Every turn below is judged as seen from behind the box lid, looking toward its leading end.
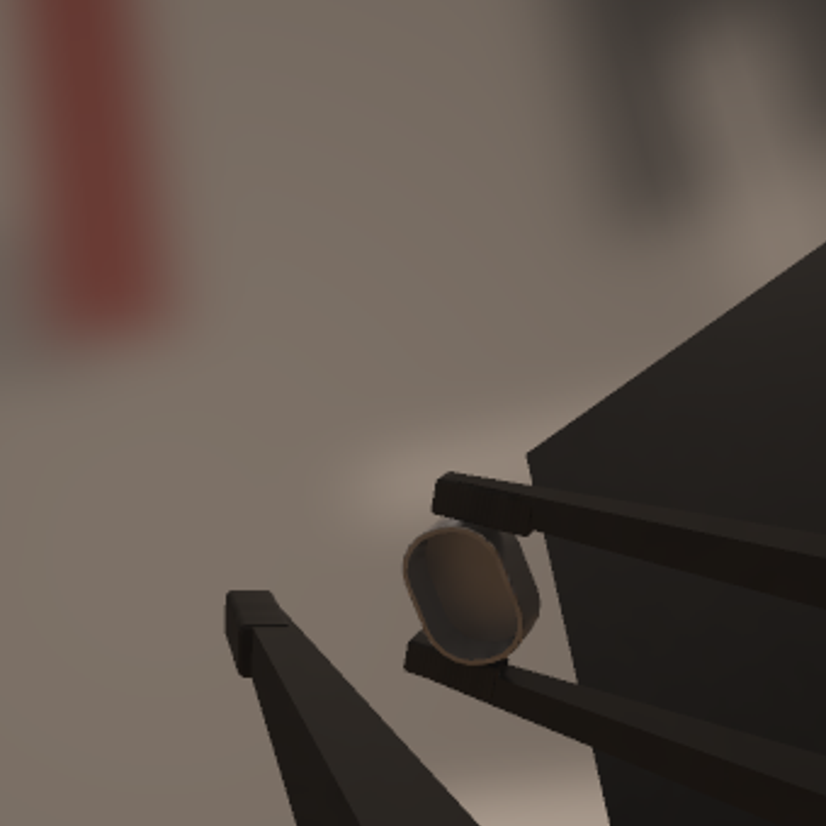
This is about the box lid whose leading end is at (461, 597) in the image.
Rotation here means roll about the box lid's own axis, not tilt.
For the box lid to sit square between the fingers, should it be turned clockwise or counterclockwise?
counterclockwise
